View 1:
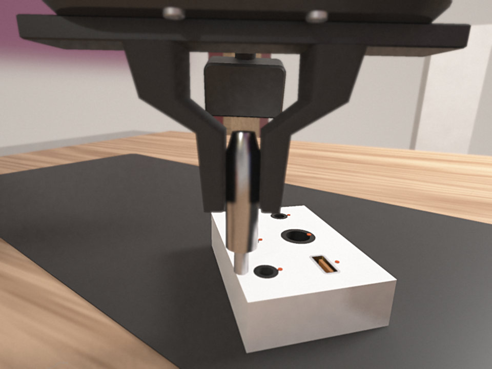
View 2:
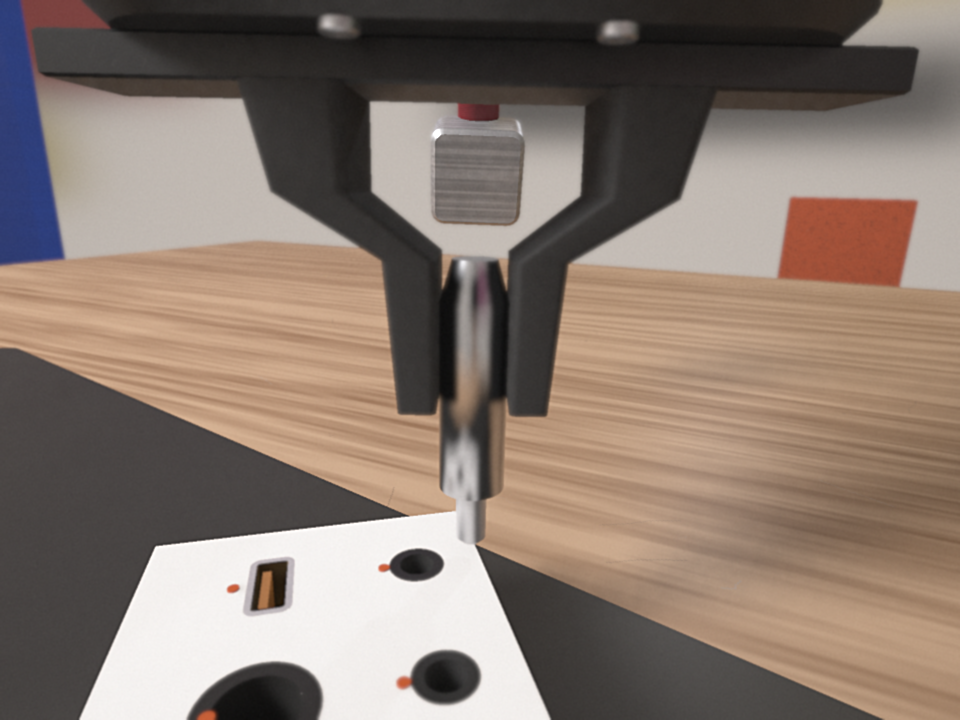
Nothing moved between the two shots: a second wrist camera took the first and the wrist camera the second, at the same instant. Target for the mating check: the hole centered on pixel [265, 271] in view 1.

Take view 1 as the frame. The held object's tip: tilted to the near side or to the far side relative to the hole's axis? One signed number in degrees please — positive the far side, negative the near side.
0
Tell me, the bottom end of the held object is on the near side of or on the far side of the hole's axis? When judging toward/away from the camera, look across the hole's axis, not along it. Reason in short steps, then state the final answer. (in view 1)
View 1: tip at (241, 272), hole at (265, 271)
View 2: tip at (470, 538), hole at (416, 564)
Let g be the gap along the axis, d the offset away from view 1's camera, and s the offset to the right in view 1
s ≈ -9.2 mm
In view 1 it looks -1.0 mm out along the axis: 0.85 g + 0.53 d + 0.02 s = -1.0
In view 2 it looks 4.0 mm out along the axis: 0.82 g - 0.57 d + 0.09 s = 4.0
Solving: g = 2.3 mm, d = -5.2 mm
So: Near side
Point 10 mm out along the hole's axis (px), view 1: (266, 247)
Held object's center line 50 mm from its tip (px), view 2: (475, 265)
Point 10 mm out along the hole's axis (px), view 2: (416, 514)
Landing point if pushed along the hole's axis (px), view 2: (470, 549)
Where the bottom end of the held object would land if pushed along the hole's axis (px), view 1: (241, 278)
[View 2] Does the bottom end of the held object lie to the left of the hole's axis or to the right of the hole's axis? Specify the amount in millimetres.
Right, 9.7 mm
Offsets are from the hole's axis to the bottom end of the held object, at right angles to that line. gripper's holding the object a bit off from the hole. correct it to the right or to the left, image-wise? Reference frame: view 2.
to the left
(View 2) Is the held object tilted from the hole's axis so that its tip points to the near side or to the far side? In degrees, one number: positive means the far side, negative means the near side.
0
